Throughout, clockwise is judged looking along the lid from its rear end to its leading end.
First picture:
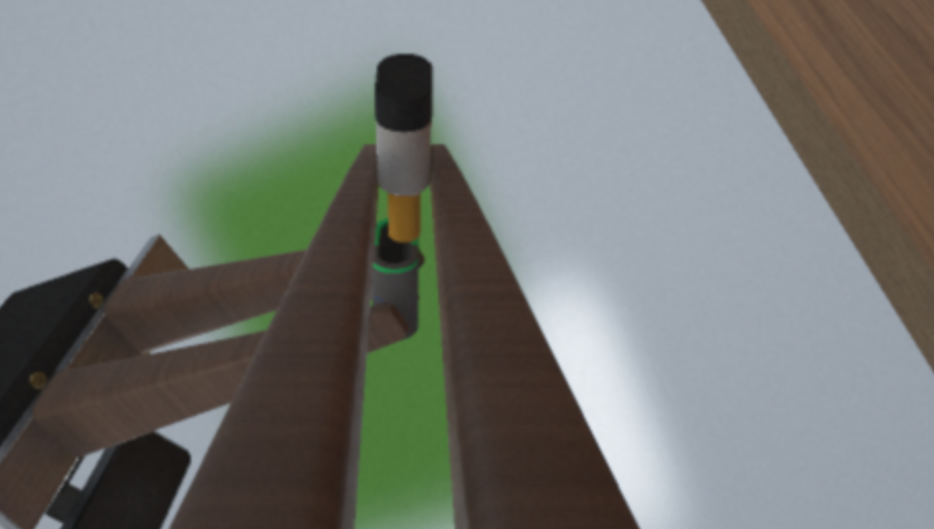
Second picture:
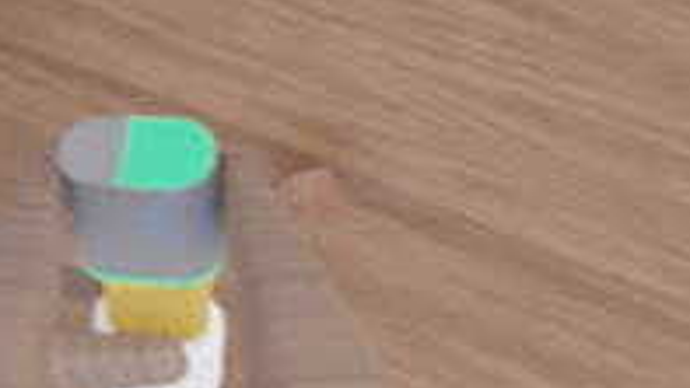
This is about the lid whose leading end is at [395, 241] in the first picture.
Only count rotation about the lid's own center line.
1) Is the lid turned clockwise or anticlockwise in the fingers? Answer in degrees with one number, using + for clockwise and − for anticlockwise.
9.8
